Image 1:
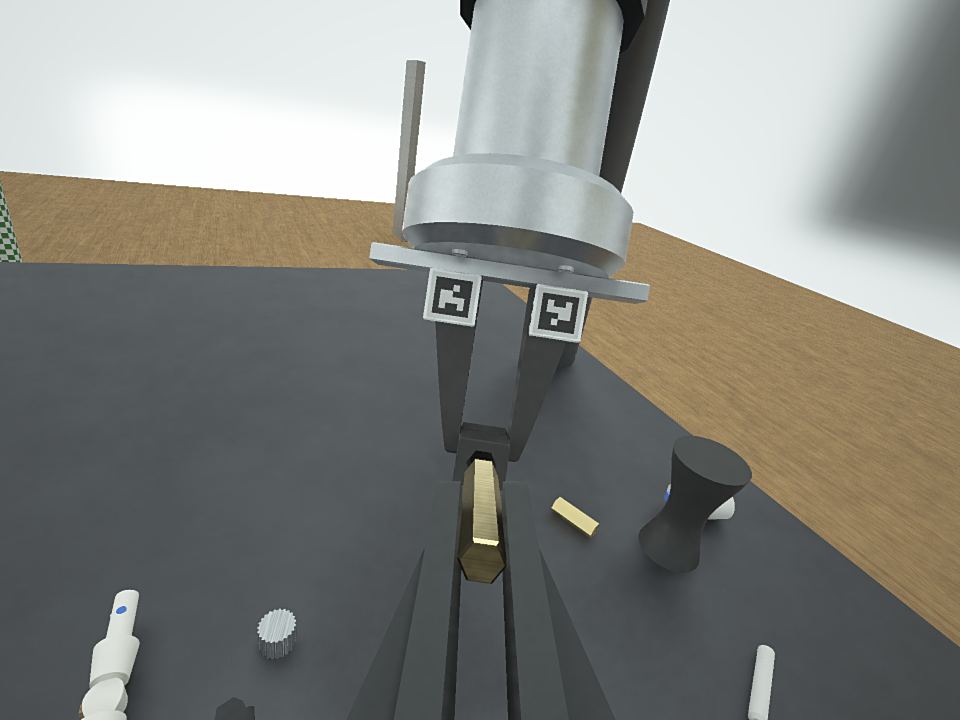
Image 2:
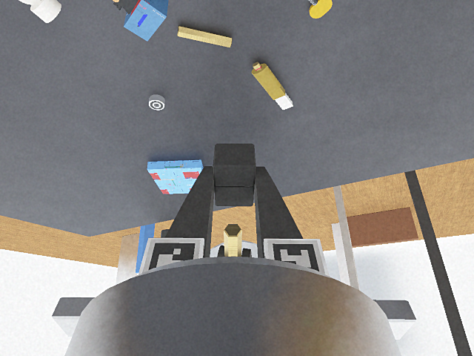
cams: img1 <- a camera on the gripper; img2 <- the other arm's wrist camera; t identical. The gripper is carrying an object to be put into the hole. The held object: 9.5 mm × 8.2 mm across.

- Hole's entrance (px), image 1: (481, 464)
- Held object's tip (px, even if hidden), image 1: (481, 473)
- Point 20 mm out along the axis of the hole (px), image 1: (481, 485)
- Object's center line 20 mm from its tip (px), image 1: (481, 500)
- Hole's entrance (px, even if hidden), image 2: (234, 194)
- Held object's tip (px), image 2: (232, 229)
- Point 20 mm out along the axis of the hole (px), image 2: (234, 221)
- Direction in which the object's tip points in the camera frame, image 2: [0.00, -0.73, -0.68]
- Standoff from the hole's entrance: 22 mm
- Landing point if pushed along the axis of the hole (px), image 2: (232, 200)
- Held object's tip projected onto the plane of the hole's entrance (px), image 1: (481, 452)

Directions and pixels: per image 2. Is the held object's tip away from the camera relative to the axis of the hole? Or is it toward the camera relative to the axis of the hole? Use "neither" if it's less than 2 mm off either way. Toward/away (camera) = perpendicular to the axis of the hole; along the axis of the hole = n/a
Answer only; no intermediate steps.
Toward

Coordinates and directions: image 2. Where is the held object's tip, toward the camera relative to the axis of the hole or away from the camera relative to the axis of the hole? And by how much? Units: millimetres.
4 mm toward
